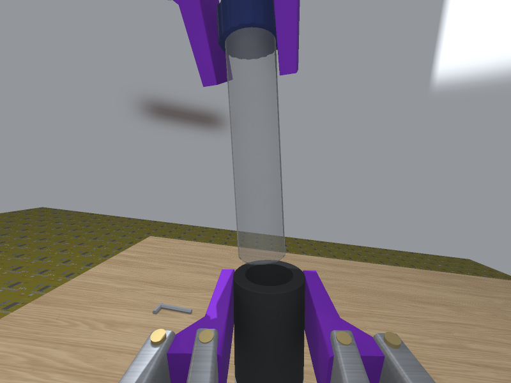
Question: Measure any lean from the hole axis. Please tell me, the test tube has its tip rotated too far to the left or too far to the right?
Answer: Too far to the right.
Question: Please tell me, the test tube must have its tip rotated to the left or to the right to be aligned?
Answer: To the left.
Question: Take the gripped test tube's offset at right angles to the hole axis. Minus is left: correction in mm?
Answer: 3 mm
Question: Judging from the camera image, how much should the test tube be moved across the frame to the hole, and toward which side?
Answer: 3 mm toward the right
